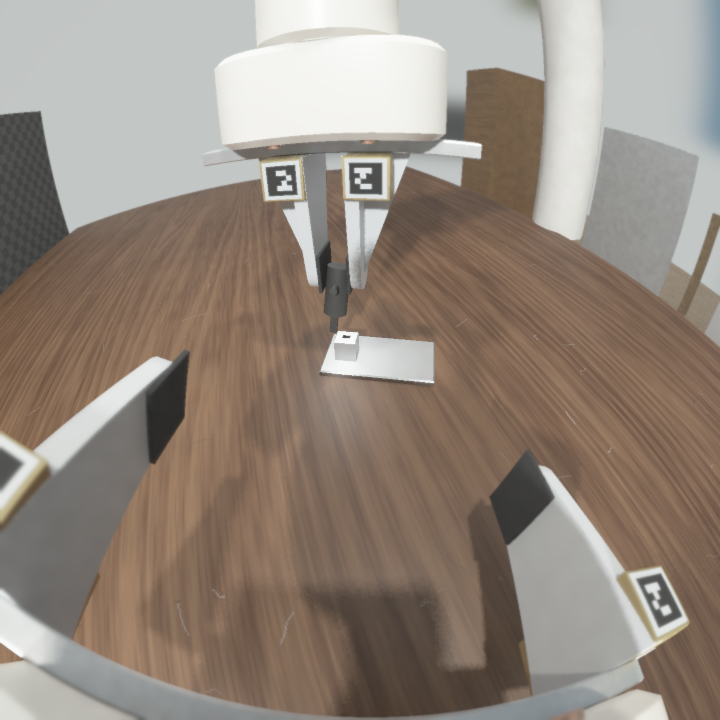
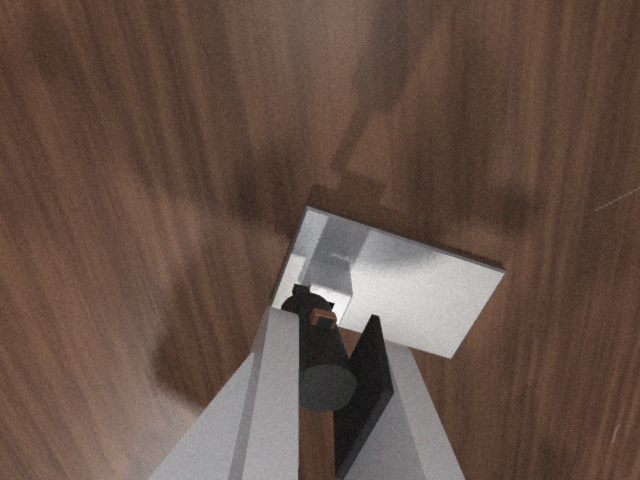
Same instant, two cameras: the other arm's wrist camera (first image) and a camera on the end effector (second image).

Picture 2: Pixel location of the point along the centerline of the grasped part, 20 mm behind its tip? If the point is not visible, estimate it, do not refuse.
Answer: (312,337)
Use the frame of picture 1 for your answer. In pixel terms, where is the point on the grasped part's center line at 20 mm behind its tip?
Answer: (336,295)
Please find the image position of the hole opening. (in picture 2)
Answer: (325,305)
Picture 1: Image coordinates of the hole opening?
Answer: (346,336)
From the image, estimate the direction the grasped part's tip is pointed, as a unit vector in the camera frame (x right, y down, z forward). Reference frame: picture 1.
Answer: [-0.12, 0.83, 0.55]
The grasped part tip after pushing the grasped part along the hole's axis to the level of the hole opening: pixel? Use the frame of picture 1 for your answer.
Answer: (333,332)
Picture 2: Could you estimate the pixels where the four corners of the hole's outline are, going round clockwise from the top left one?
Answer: (319,298), (335,303), (331,311), (315,307)
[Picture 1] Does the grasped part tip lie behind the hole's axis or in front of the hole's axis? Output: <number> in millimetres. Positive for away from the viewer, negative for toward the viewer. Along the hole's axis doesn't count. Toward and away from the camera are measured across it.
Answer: 5
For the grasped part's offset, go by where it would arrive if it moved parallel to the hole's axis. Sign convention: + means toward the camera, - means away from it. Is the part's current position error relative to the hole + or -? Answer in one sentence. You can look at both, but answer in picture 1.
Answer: The error is -.
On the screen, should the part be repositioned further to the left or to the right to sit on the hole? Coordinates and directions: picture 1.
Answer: It should be repositioned further to the right.
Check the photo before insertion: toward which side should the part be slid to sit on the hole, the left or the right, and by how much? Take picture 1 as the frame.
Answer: The right, 6 mm
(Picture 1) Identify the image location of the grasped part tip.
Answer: (333,331)
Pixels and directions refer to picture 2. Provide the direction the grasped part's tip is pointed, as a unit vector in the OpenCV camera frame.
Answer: [-0.16, -0.38, 0.91]
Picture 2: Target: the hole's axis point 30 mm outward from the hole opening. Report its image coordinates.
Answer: (327,401)
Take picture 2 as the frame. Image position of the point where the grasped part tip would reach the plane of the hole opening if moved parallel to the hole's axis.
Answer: (300,287)
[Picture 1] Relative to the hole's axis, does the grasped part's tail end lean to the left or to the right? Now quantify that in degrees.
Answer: 9° right
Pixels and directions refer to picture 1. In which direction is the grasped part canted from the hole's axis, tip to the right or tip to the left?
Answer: left
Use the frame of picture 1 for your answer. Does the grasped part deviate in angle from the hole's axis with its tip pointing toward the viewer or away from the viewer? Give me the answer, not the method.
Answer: toward
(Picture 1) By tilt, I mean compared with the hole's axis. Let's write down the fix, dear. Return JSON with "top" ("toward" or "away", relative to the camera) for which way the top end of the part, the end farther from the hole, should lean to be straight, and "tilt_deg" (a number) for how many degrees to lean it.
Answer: {"top": "toward", "tilt_deg": 6}
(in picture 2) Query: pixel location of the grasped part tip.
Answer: (300,288)
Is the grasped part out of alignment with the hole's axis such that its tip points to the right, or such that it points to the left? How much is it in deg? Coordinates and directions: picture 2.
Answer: 9° left
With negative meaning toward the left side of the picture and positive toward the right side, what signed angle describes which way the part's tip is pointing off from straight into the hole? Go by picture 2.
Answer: -9°
